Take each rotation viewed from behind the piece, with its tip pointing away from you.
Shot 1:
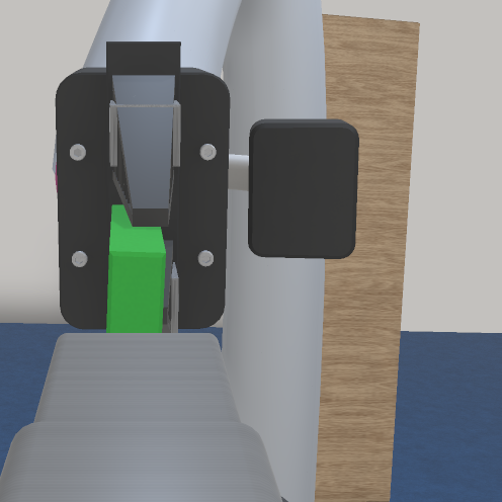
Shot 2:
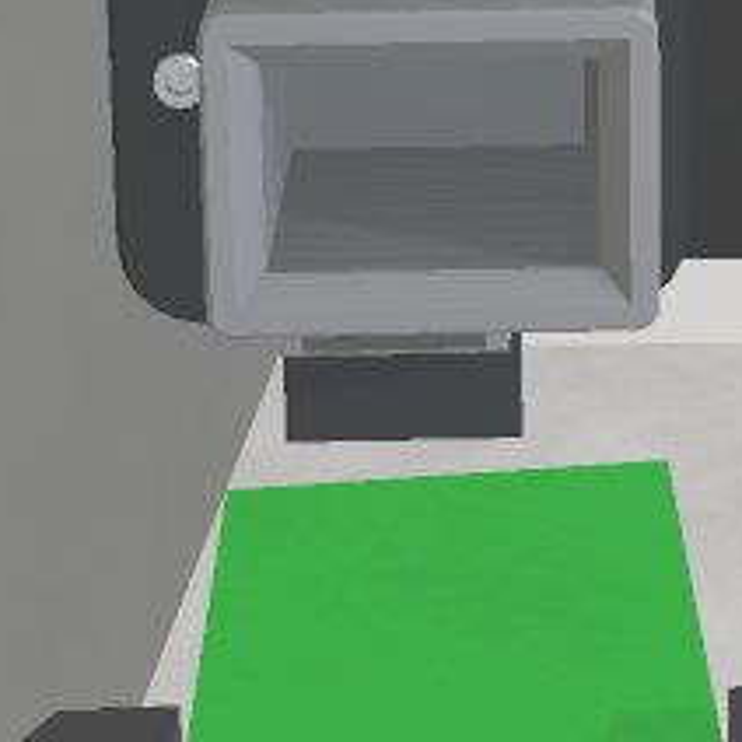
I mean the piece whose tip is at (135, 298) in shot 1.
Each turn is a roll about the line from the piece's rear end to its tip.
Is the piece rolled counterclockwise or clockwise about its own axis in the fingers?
counterclockwise
